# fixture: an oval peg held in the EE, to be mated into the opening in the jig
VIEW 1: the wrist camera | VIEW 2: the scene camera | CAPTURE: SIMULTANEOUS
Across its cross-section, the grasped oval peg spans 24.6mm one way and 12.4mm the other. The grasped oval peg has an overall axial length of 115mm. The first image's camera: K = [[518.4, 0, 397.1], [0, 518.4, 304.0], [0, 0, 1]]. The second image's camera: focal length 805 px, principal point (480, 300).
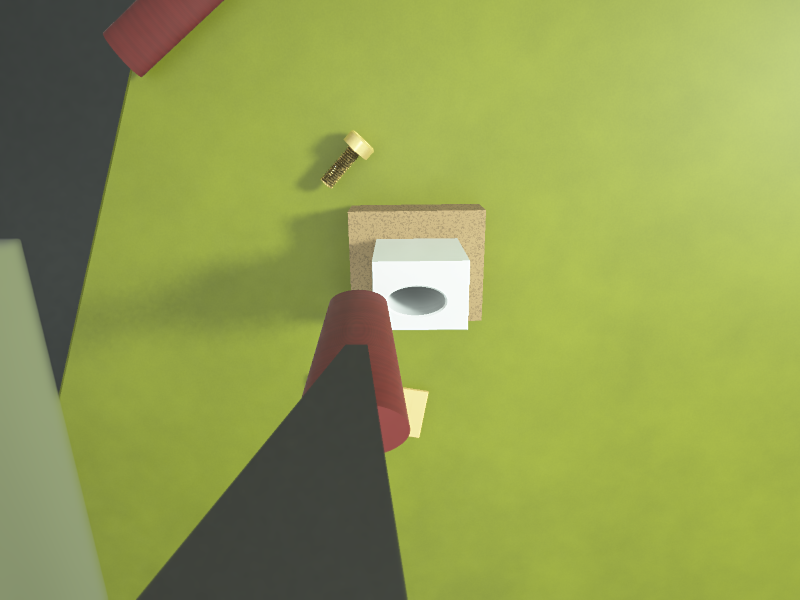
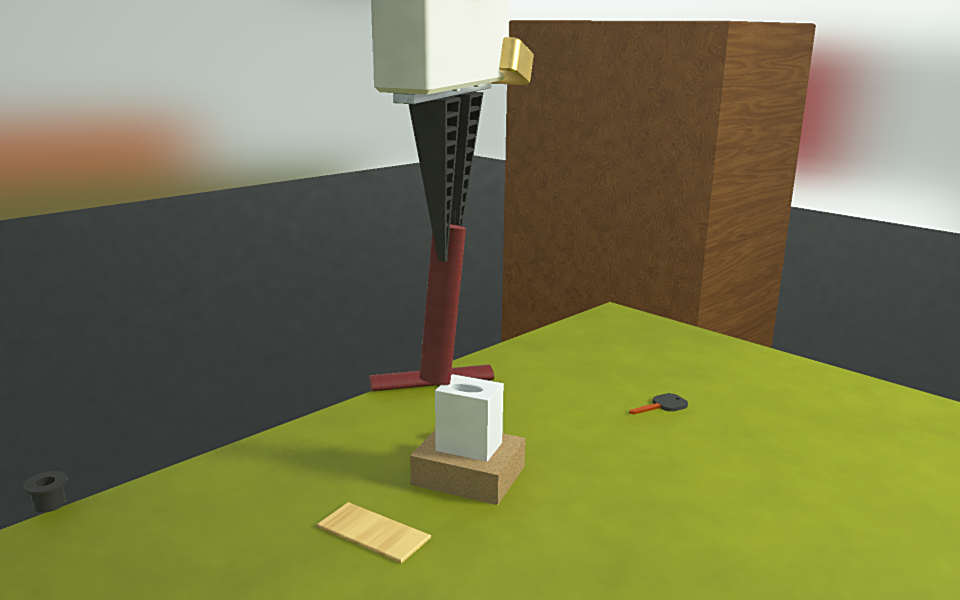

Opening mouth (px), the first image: (416, 301)
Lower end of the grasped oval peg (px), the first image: (358, 304)
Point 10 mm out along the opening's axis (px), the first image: (417, 309)
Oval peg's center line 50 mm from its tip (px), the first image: (356, 338)
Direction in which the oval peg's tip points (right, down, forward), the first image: [-0.06, -0.23, 0.97]
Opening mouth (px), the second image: (465, 387)
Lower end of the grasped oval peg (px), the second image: (434, 380)
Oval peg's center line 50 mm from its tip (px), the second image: (440, 315)
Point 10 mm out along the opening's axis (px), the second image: (465, 374)
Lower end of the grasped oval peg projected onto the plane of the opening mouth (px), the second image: (434, 382)
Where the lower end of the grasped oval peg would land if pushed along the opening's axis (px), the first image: (358, 303)
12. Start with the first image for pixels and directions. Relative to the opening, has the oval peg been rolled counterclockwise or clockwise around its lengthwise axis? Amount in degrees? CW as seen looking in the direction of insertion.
Clockwise, 0.7 degrees
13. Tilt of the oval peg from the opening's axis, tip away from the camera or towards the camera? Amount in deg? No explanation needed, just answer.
Away, 5.2 degrees
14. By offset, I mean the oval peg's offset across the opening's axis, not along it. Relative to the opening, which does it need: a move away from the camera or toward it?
toward
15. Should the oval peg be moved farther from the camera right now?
No
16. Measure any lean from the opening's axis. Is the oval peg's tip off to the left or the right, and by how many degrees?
The left, 3.2°
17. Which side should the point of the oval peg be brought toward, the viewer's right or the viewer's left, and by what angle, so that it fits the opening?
The viewer's right, 3.2°
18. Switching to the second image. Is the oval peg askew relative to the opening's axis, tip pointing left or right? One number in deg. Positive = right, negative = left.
-5.3
